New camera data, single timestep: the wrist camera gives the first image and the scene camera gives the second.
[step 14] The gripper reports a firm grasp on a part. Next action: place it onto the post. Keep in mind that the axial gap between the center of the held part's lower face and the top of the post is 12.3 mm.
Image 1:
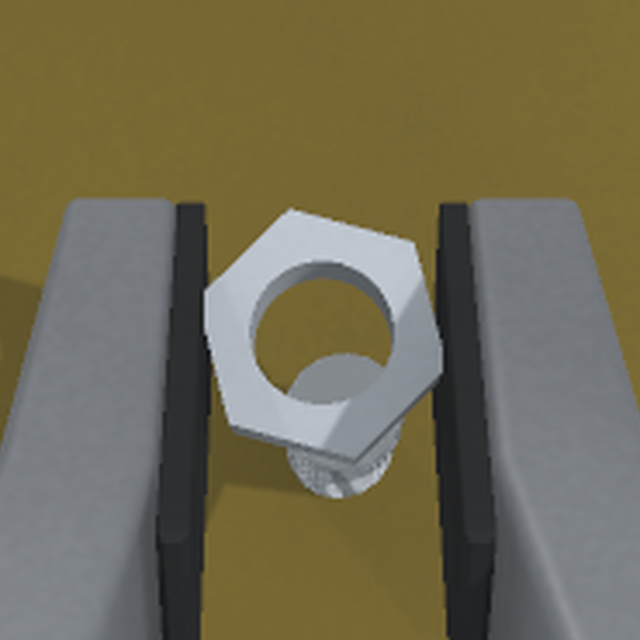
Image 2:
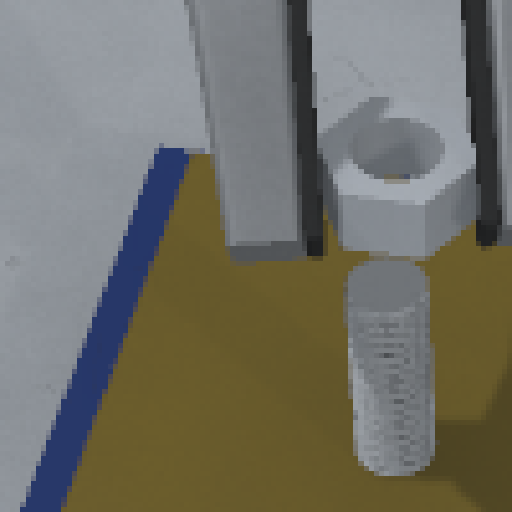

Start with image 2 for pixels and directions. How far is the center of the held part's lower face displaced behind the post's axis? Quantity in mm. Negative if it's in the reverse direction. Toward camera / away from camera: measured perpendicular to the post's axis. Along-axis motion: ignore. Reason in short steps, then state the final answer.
Leading end at [399, 207], post at [386, 285]
Gap along the axis ≈ 12.3 mm
Pushed straight on, it lands at [404, 303]
Its miss has a component of 19.3 px toward the viewer
Scale that way ≈ 7.86 px/mm
Offset = 19.3 / 7.86 = 2.5 mm
Answer: -2.5
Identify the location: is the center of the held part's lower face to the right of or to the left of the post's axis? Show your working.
Leading end at [399, 207], post at [386, 285]
Gap along the axis ≈ 12.3 mm
Pushed straight on, it lands at [404, 303]
Its miss has a component of 16.9 px to the right
Scale that way ≈ 10.94 px/mm
Offset = 16.9 / 10.94 = 1.5 mm
Answer: right
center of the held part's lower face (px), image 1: [322, 346]
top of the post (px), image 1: [344, 411]
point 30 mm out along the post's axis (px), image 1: [355, 344]
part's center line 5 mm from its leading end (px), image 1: [322, 336]
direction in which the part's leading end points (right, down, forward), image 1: [0.02, 0.17, 0.99]
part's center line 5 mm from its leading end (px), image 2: [397, 165]
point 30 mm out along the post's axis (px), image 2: [371, 37]
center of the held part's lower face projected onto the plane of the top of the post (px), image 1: [321, 374]
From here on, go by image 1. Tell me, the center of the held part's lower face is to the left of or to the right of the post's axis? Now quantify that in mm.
1.5 mm left
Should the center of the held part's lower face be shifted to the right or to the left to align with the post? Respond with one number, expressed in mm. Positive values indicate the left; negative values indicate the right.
-1.5
